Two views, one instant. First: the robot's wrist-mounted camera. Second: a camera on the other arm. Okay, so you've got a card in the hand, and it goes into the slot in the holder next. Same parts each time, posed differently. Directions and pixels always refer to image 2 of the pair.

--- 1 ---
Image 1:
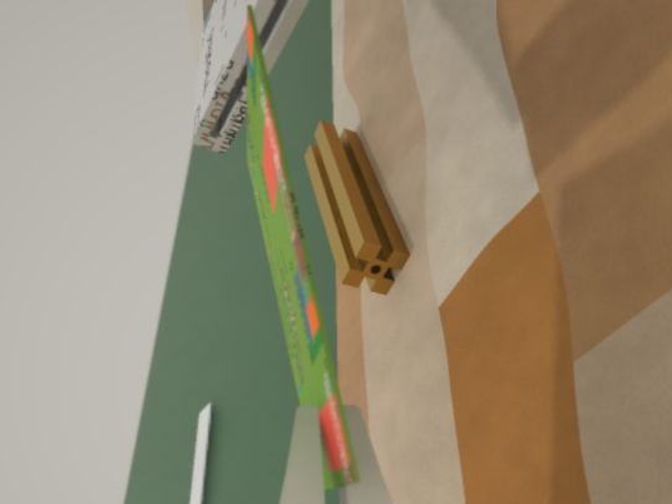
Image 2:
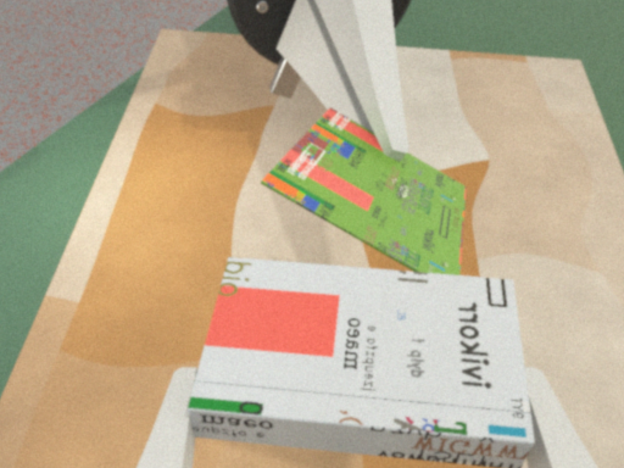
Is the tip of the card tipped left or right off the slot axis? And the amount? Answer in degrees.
Left, 6.7°
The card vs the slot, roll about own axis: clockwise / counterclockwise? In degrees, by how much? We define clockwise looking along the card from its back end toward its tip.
Counterclockwise, 23.1°
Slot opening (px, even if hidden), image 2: x=366, y=284

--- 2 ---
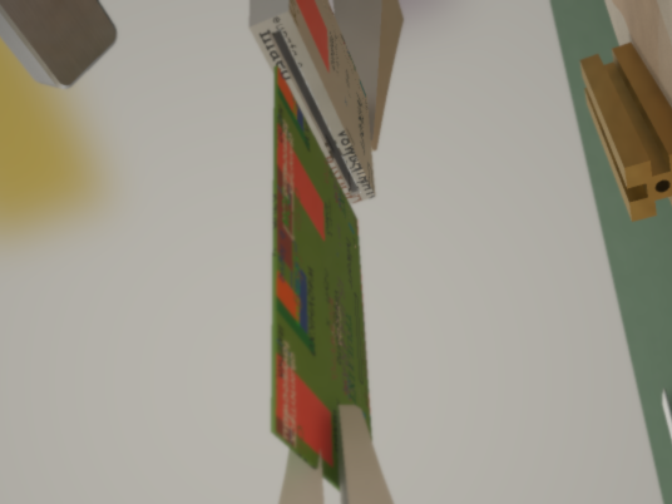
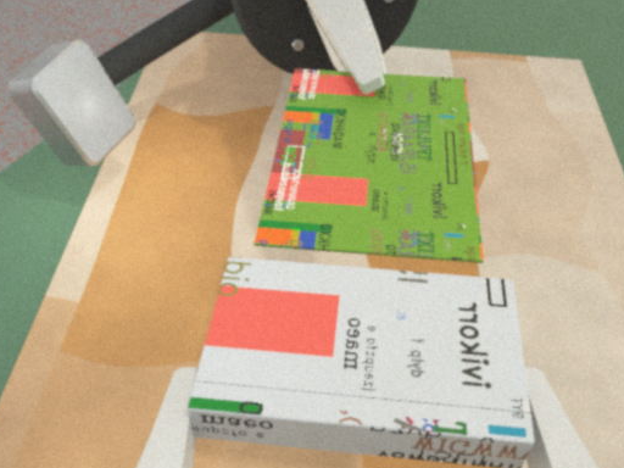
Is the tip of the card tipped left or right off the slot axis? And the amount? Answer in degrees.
Right, 0.2°
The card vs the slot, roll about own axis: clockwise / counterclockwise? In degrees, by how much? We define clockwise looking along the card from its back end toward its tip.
0.0°
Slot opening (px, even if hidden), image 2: x=366, y=284

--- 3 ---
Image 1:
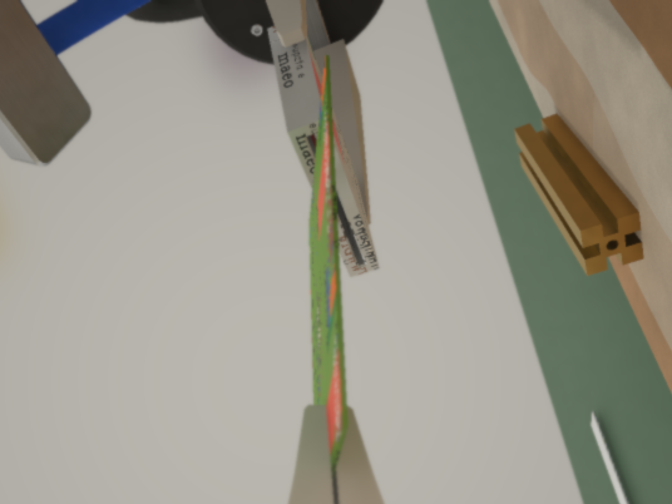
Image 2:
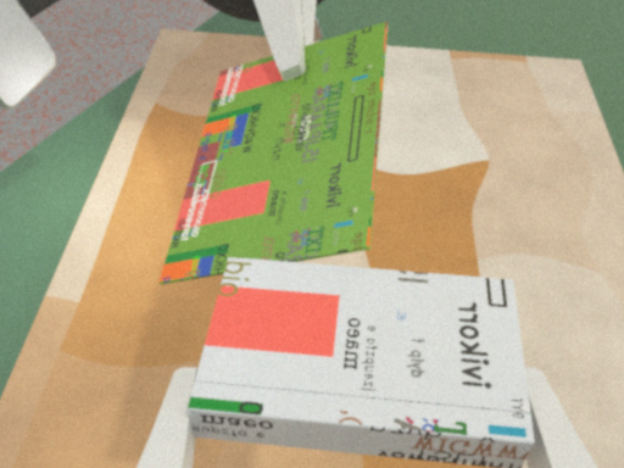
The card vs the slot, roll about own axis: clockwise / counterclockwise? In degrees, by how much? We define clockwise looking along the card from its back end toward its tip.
Clockwise, 20.8°
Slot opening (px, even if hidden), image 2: x=366, y=284

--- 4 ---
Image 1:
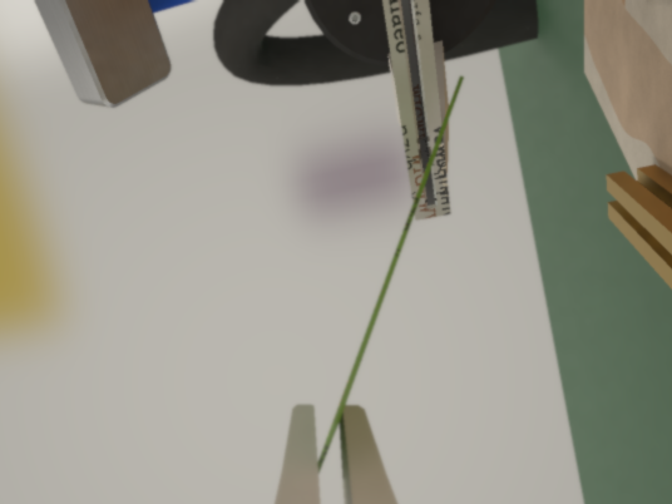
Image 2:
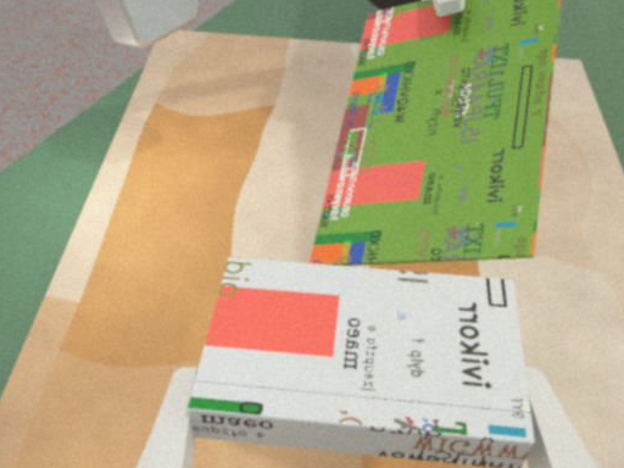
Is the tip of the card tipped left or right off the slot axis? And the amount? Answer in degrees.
Left, 7.4°
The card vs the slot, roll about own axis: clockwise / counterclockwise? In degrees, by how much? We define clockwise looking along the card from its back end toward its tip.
Clockwise, 22.6°
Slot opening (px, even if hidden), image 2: x=366, y=284

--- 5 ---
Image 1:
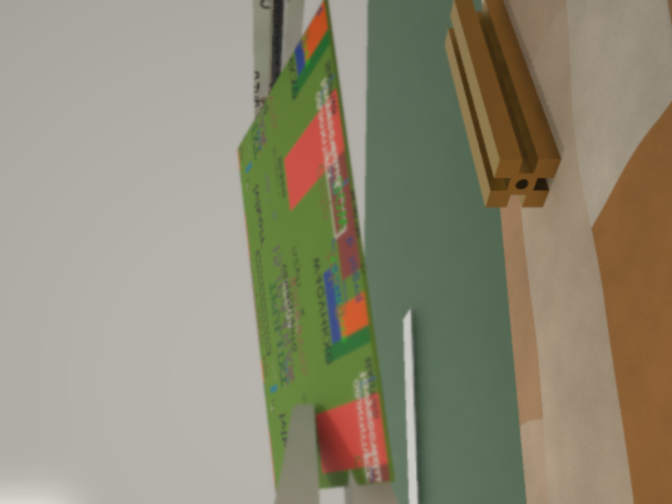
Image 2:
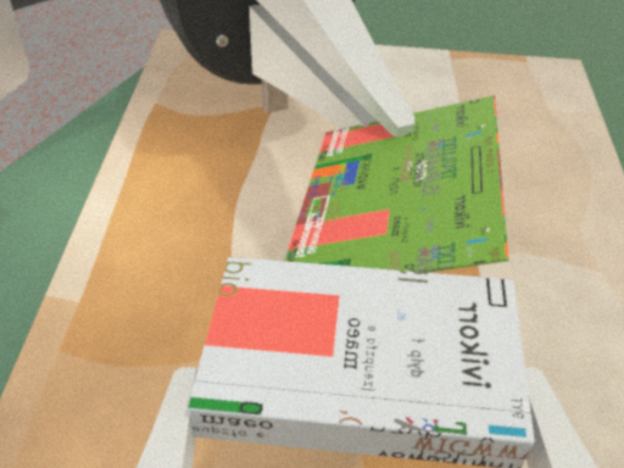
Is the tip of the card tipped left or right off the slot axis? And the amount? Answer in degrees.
Left, 3.2°
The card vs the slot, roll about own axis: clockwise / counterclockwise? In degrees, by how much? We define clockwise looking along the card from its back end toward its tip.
Clockwise, 18.3°
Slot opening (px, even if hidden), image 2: x=366, y=284

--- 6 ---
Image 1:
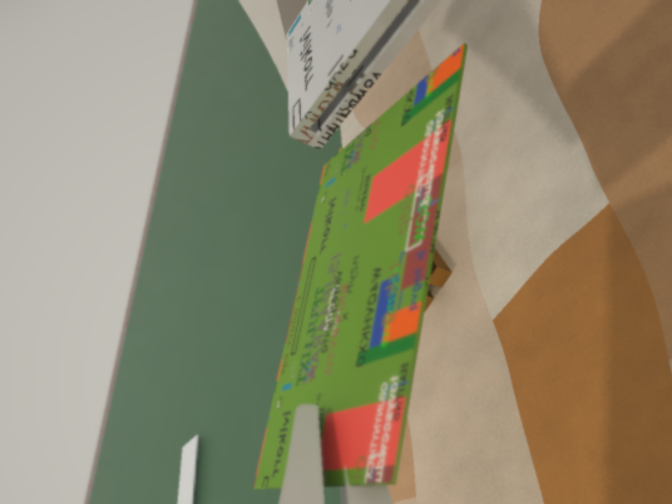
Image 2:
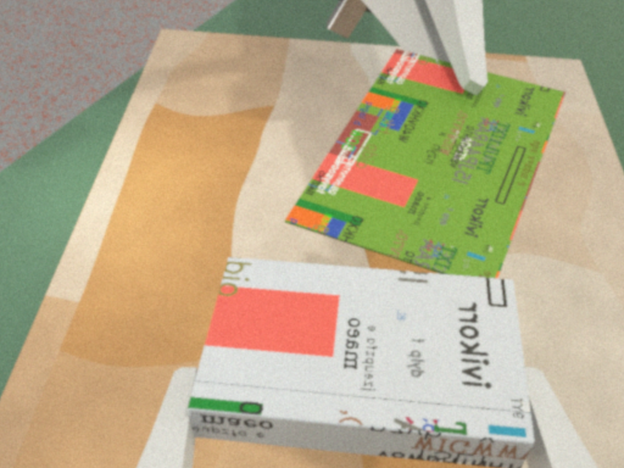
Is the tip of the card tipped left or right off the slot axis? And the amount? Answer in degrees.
Left, 17.6°
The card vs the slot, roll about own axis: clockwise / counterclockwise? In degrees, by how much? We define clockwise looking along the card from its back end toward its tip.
Counterclockwise, 2.3°
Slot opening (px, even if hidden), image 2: x=366, y=284
